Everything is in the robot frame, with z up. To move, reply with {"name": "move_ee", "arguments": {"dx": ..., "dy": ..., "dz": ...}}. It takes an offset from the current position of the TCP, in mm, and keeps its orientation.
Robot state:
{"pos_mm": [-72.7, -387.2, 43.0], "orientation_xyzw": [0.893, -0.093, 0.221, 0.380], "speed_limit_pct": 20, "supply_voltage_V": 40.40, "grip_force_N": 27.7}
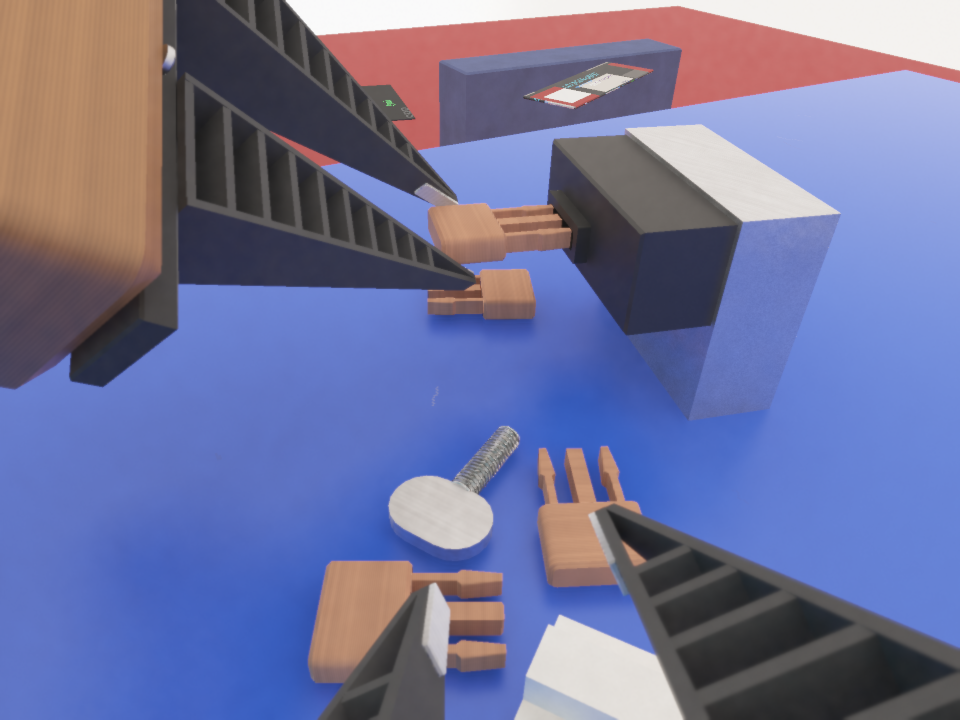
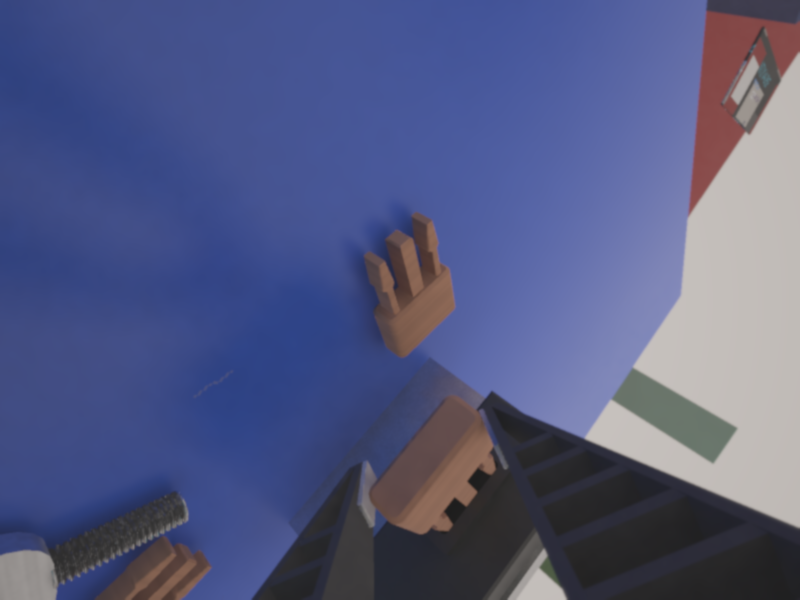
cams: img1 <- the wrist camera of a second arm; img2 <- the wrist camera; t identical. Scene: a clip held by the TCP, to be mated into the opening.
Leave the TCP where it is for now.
{"name": "move_ee", "arguments": {"dx": 0.0, "dy": 0.0, "dz": 0.0}}

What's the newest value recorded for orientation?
[0.893, -0.093, 0.221, 0.380]
